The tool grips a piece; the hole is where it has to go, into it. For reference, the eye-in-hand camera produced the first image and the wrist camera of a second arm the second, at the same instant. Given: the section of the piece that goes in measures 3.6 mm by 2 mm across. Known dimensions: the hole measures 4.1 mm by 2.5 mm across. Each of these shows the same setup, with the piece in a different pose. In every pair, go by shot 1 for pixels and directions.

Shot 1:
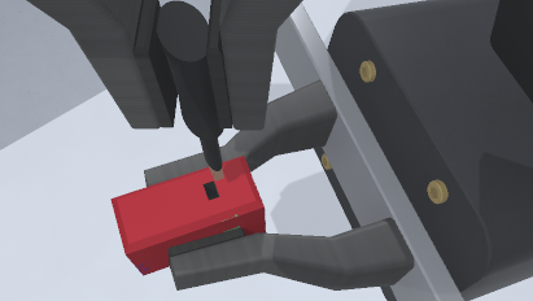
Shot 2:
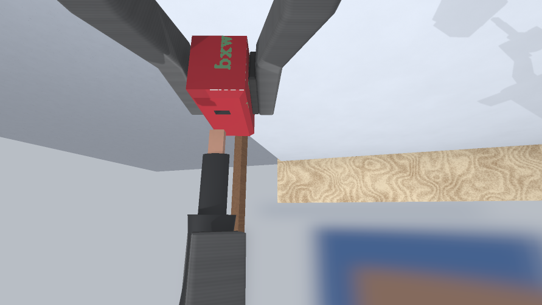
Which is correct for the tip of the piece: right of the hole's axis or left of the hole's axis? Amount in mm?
right, 2 mm
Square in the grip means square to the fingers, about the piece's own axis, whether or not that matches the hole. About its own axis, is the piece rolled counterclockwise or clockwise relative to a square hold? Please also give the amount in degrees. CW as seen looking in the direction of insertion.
counterclockwise, 24.2 deg
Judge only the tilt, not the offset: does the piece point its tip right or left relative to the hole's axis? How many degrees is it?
0.0 deg
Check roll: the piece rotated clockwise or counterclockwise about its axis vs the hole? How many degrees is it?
counterclockwise, 2.5 deg
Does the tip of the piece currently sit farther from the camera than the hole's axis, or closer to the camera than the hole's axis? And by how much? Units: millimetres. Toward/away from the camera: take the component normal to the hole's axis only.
farther, 1 mm
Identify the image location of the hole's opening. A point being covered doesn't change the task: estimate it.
[211, 190]
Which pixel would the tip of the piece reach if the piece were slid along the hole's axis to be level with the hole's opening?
[219, 186]
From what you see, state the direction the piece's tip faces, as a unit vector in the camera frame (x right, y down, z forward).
[0.00, 0.42, 0.91]
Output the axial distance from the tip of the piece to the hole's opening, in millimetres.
6 mm

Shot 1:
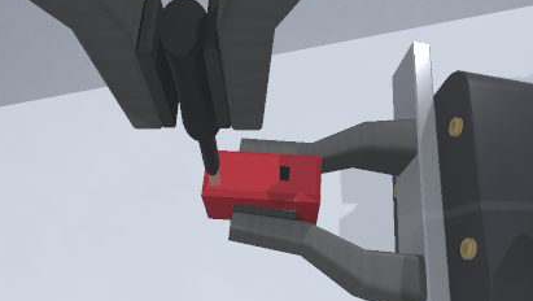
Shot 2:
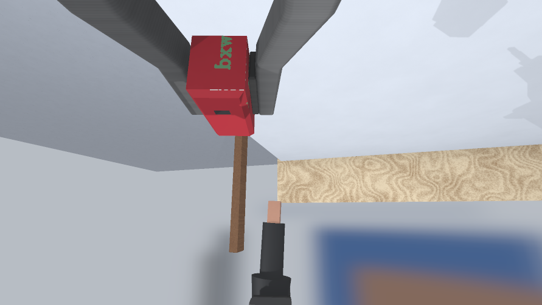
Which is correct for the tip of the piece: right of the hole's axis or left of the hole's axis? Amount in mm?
left, 16 mm
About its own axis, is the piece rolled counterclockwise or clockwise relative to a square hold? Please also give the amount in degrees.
counterclockwise, 8.7 deg
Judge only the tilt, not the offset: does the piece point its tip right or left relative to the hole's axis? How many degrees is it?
left, 0.7 deg
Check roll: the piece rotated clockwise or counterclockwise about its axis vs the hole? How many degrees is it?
counterclockwise, 11.7 deg
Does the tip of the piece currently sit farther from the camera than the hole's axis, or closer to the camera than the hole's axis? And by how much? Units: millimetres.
closer, 12 mm
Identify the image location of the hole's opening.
[284, 173]
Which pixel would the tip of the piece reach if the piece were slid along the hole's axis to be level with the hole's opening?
[225, 221]
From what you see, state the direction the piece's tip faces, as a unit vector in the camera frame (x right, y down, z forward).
[-0.01, 0.47, 0.88]
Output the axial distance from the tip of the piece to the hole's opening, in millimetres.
22 mm
